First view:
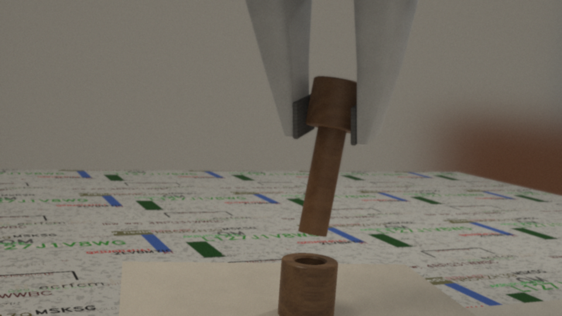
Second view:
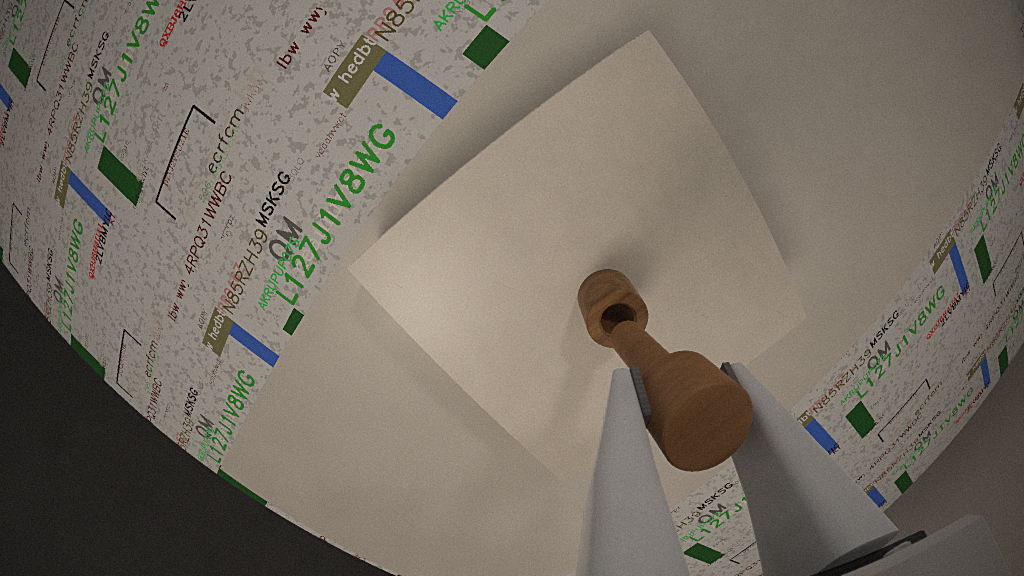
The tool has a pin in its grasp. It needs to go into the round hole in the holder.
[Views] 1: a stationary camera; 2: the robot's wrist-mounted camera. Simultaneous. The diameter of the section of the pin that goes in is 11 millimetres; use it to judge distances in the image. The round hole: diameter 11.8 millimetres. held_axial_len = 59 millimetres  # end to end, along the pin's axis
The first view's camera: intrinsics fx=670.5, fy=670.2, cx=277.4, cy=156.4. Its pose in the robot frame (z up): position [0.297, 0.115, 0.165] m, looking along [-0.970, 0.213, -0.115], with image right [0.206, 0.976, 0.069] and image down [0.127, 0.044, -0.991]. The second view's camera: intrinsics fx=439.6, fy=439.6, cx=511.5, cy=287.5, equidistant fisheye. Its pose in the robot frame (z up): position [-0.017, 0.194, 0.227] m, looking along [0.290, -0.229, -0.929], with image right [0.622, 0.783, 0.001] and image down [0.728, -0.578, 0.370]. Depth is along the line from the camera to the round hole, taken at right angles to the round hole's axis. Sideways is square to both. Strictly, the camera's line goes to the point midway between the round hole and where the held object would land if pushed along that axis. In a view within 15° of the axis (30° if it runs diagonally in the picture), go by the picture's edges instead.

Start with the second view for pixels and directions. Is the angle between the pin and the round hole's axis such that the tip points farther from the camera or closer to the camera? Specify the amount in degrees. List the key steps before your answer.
Tip at x=626, y=337
50 mm back along its center line: x=693, y=410
If it were straight, that would be at x=675, y=441
The difference has a component of 17.8 px closer to the camera
At about 3.12 px/mm, that's 17.8 / 3.12 = 5.7 mm
Its back end leans asin(5.7 / 50) = 7° that way, so its tip points farther from the camera
Final answer: 7° farther
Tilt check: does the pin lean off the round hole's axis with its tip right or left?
Left
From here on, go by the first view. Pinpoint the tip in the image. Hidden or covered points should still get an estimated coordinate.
x=312, y=233
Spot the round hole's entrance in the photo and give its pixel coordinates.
x=309, y=260
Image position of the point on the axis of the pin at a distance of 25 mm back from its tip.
x=324, y=168
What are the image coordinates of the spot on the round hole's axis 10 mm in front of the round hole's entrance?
x=311, y=234
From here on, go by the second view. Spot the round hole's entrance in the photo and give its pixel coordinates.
x=618, y=320
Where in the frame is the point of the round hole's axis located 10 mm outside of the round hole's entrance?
x=624, y=334
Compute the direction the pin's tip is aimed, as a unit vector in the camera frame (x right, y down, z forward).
[-0.05, -0.21, 0.98]
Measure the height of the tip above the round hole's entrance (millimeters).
10.6
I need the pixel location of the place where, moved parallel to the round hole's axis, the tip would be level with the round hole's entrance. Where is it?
x=619, y=322
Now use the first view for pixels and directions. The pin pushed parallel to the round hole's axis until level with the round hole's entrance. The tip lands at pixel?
x=310, y=260
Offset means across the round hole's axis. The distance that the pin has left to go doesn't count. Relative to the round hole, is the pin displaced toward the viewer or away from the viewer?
Toward the viewer
